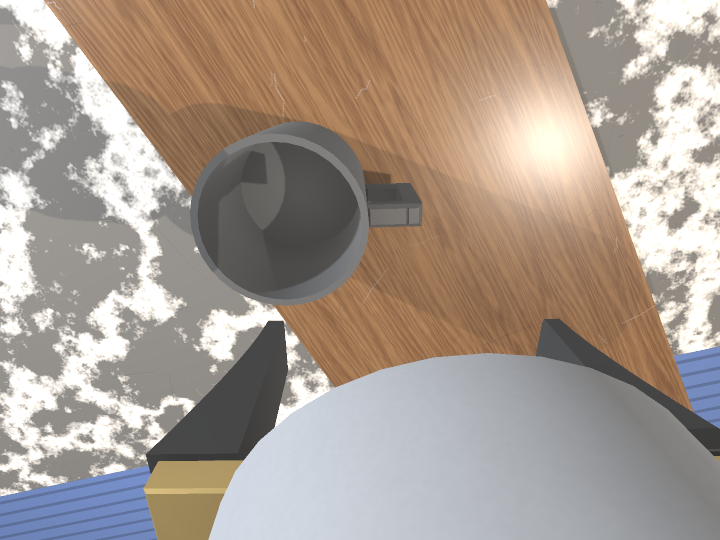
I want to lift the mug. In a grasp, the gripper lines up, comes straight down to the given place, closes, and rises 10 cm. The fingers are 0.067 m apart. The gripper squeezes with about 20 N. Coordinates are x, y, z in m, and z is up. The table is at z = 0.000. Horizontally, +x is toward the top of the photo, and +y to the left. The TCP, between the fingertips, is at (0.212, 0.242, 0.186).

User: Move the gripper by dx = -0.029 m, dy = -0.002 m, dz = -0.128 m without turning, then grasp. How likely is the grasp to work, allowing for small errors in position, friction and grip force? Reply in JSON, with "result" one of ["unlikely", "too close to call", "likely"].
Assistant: {"result": "unlikely"}

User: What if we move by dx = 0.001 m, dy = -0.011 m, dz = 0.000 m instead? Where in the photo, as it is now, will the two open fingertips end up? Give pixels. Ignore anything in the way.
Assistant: (329, 340) and (581, 338)

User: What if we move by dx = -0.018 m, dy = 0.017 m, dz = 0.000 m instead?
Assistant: (229, 401) and (467, 399)
